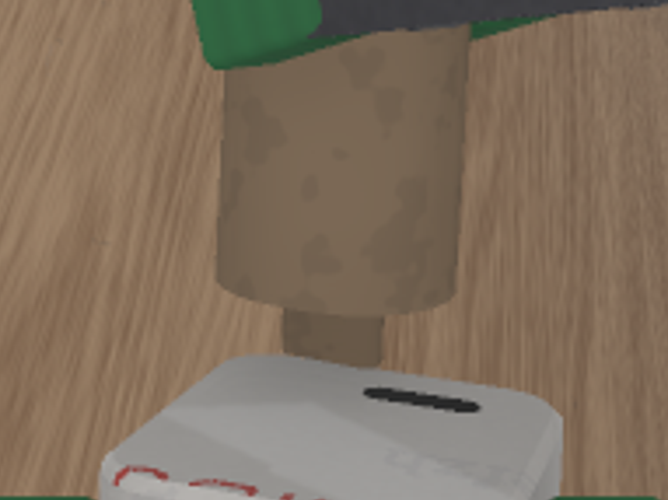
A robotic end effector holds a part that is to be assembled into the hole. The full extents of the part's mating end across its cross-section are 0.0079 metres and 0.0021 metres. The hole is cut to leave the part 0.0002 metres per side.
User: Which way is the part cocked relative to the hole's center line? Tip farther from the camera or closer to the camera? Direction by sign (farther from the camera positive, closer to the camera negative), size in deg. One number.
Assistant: 0

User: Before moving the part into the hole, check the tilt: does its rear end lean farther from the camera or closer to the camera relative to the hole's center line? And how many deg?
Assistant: 0°

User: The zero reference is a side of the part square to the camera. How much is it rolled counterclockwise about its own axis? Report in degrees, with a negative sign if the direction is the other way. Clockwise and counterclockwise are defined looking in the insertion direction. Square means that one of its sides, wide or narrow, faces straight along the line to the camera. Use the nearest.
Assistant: -24

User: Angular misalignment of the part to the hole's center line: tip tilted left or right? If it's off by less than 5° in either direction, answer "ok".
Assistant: ok

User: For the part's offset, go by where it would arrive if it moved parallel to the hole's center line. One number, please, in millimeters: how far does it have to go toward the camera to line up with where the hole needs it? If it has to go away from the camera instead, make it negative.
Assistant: +7 mm

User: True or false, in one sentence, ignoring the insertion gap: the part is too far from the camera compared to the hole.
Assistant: True, it is too far from the camera.

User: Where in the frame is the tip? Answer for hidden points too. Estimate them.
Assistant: (330, 357)

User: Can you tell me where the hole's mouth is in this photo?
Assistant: (421, 399)

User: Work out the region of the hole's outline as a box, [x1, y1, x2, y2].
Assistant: [362, 387, 481, 412]

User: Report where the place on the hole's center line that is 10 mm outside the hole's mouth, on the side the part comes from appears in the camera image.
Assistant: (429, 255)

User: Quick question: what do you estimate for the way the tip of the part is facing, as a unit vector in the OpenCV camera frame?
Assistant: [-0.05, 1.00, 0.08]

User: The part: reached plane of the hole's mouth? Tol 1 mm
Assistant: Yes

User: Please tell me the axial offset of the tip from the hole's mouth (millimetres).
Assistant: 0

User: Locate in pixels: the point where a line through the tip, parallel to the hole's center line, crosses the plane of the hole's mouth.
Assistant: (330, 359)

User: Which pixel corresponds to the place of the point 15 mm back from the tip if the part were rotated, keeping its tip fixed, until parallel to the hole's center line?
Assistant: (341, 154)
